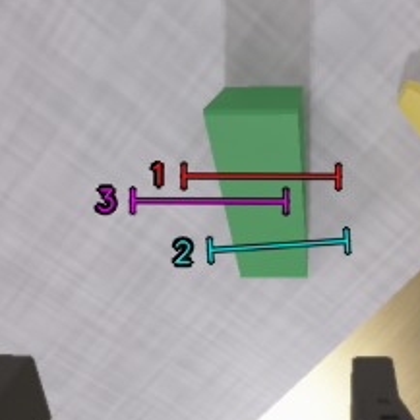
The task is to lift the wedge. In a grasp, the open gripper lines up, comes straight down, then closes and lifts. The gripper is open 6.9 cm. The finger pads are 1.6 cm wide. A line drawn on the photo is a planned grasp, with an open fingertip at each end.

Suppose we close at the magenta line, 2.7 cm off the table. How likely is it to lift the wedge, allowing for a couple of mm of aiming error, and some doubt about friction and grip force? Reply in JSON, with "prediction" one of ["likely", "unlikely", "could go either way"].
{"prediction": "unlikely"}
